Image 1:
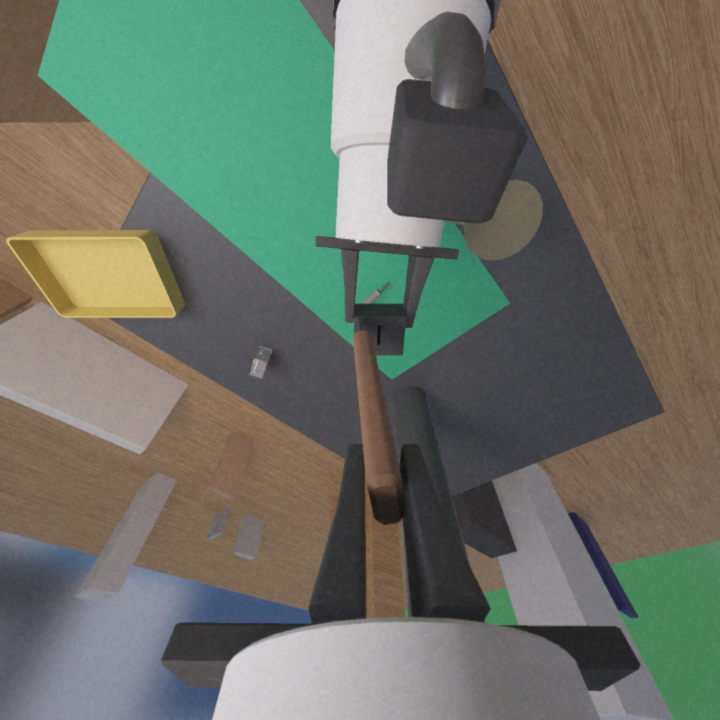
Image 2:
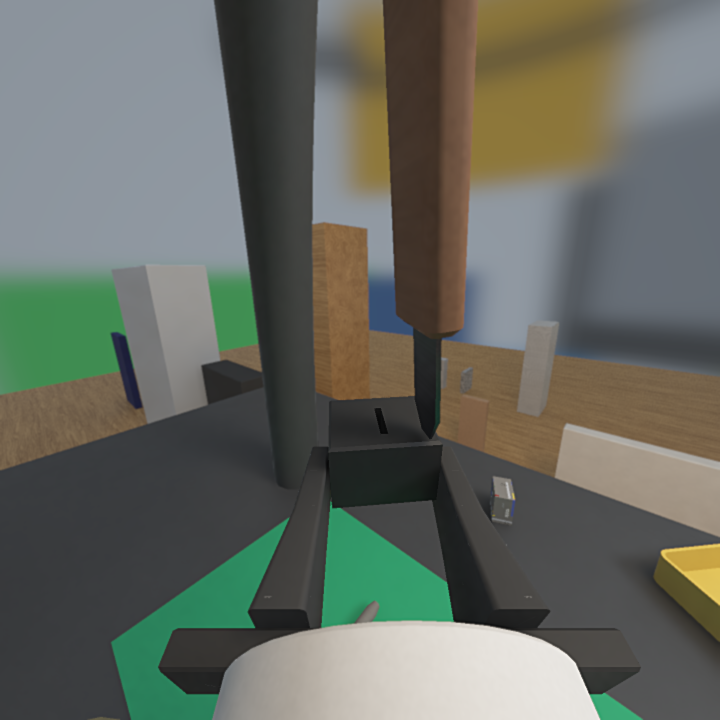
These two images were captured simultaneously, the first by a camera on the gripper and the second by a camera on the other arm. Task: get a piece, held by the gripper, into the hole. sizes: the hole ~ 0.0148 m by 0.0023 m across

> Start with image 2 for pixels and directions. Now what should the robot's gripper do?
Tilt the piece's rear end 4° right, pivoting on its leading end. Twist it 8° clockwise, as seen from its rear end. Shift the piece 13.9 mm left and 6.8 mm away from the camera. Then push it straight in.

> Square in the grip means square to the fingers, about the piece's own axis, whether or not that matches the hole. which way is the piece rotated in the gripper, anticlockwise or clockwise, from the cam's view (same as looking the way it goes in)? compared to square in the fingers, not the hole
anticlockwise

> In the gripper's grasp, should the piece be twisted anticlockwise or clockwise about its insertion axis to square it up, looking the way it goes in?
Clockwise
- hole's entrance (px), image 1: [379, 335]
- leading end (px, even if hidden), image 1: [360, 322]
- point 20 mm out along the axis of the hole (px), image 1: [380, 351]
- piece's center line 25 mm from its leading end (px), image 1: [363, 341]
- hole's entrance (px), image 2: [380, 420]
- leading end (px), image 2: [426, 433]
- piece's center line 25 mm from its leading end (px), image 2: [426, 353]
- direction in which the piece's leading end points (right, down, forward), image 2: [0.09, 0.92, 0.37]
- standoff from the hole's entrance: 1.0 mm
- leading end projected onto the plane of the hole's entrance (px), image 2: [426, 436]
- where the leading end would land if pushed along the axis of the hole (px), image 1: [360, 321]

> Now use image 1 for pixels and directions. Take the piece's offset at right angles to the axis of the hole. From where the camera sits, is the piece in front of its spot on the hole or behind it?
in front
